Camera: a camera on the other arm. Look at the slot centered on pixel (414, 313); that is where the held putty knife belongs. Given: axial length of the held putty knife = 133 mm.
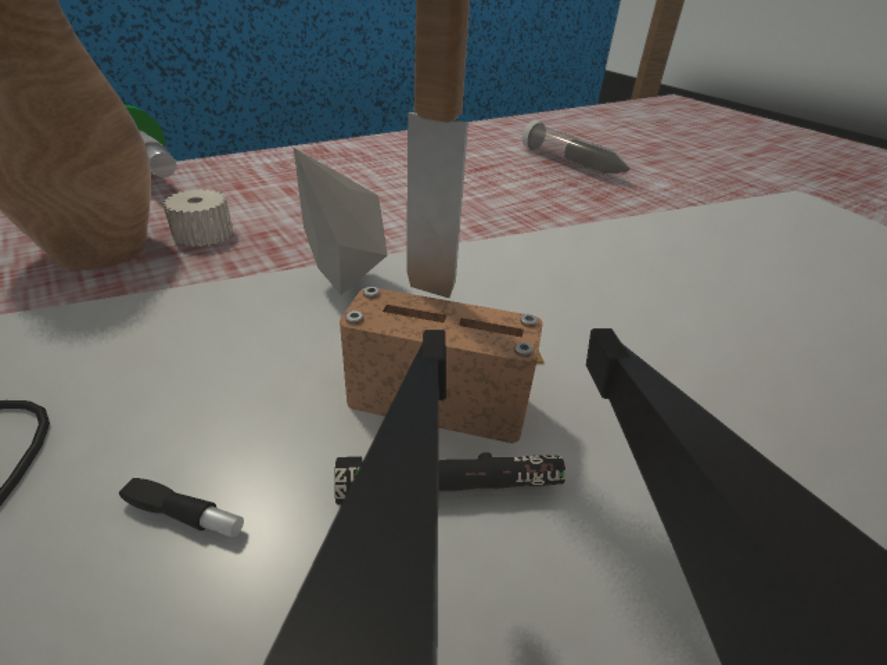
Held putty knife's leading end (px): (430, 292)
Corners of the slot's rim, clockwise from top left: (386, 304), (447, 315), (443, 323), (382, 311)
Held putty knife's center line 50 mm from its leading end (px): (435, 175)
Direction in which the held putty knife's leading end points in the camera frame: [-0.06, 0.79, 0.61]
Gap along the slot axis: 0.1 mm
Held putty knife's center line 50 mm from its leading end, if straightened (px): (435, 175)
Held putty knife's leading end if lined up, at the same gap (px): (414, 313)
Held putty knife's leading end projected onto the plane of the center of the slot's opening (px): (430, 292)
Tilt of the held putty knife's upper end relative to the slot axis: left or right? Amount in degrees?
0°
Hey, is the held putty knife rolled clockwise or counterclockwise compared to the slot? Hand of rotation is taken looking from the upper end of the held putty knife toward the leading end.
Clockwise
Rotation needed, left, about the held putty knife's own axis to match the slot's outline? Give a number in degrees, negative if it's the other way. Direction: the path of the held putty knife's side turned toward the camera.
-11
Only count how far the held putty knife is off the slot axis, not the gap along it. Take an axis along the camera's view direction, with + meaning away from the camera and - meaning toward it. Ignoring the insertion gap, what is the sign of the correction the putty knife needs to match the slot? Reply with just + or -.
-
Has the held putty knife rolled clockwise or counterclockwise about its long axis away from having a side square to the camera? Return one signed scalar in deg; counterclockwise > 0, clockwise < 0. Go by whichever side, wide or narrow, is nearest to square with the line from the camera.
-25
